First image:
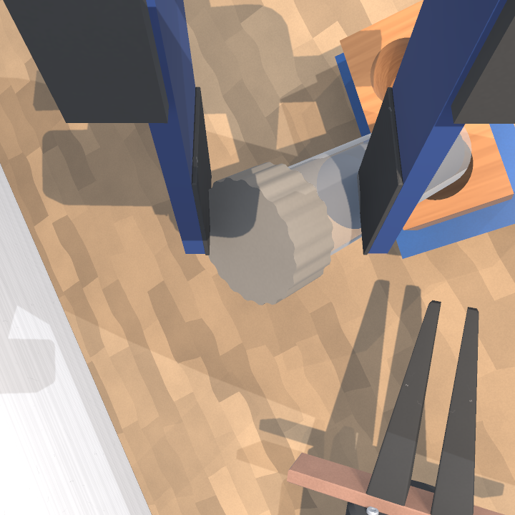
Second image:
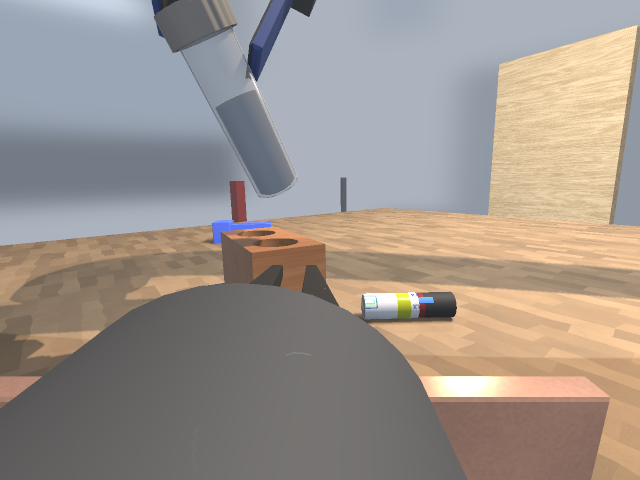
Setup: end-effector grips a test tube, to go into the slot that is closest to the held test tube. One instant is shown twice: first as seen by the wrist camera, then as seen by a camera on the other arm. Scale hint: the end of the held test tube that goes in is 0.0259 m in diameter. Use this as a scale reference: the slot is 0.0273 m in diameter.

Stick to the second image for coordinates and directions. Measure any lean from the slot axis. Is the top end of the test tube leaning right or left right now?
Left
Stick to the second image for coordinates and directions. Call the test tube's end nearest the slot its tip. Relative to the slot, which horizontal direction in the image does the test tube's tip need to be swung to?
Left
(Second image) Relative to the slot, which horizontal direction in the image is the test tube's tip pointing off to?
Right
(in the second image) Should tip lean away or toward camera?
toward
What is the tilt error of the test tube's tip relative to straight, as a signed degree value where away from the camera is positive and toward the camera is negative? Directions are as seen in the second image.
+22°
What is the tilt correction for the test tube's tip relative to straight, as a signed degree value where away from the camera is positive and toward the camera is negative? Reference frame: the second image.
-22°
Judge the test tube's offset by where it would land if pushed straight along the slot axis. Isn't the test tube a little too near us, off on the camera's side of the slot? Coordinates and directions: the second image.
No
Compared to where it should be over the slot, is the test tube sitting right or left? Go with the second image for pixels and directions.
right
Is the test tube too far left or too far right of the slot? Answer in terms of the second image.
right
